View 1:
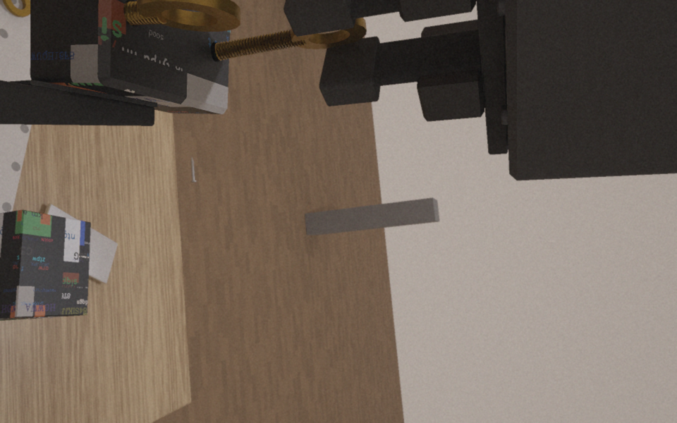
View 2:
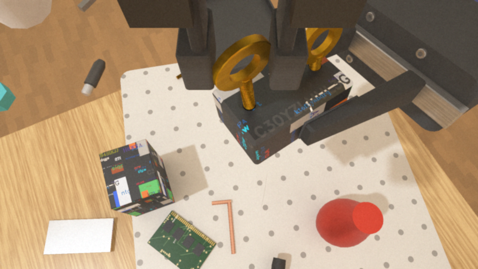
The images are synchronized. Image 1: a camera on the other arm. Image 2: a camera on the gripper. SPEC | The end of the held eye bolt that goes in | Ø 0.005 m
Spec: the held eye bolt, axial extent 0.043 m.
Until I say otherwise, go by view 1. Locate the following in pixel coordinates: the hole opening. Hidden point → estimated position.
[216, 51]
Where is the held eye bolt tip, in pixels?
[217, 51]
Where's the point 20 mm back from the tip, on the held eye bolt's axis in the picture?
[284, 39]
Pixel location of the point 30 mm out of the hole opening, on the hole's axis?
[313, 50]
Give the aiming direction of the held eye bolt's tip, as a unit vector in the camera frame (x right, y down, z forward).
[-0.98, 0.12, 0.17]
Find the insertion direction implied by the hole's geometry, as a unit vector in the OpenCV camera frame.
[-0.95, -0.08, 0.29]
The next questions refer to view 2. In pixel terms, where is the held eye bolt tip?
[249, 104]
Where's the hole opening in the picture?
[249, 105]
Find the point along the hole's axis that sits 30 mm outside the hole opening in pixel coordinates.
[243, 52]
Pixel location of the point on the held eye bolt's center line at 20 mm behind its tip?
[245, 83]
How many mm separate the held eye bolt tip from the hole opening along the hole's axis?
0.6 mm
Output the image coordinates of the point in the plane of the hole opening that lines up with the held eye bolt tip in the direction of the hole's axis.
[249, 105]
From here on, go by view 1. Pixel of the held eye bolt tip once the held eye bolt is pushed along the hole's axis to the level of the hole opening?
[216, 51]
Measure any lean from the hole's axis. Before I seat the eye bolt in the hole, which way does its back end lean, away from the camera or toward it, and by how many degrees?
Away from the camera, by 10 degrees.
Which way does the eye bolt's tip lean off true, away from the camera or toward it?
Toward
